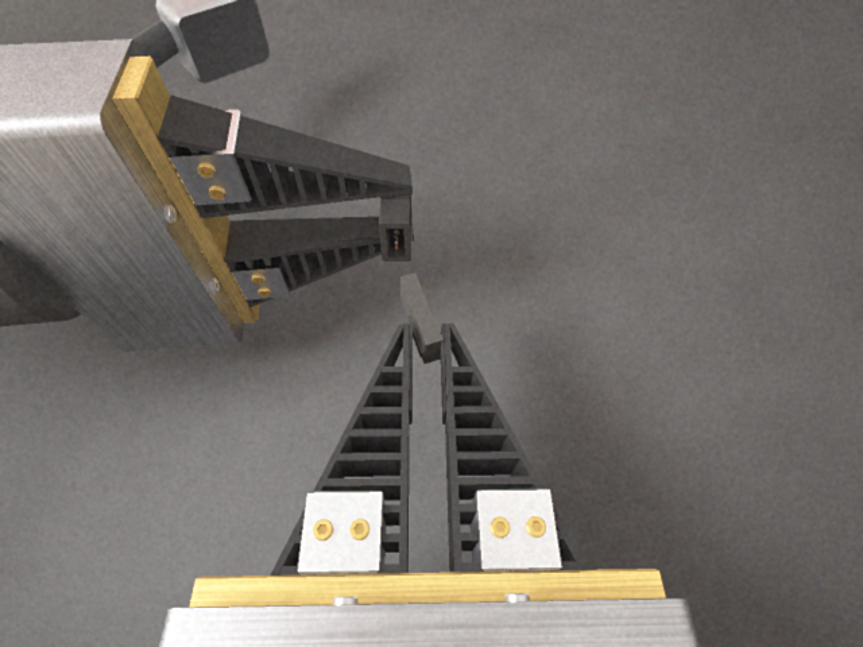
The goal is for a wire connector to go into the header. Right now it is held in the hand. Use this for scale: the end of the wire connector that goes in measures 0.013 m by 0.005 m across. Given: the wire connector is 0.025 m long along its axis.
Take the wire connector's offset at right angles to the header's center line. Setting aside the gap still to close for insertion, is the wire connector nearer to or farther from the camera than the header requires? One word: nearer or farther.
farther

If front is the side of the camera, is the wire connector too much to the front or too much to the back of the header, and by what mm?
Too much to the back, 5 mm.

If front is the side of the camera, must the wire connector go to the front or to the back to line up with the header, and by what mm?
To the front, 5 mm.

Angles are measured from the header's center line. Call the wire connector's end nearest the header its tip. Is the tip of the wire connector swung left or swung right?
It's swung left.

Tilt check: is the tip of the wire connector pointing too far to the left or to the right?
left

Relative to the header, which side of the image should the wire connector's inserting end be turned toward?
Right

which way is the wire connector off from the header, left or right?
right

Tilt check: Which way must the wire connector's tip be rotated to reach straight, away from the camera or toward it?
The tip must be rotated 5° away from the camera.

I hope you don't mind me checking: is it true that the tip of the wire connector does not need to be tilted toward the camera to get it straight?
Yes
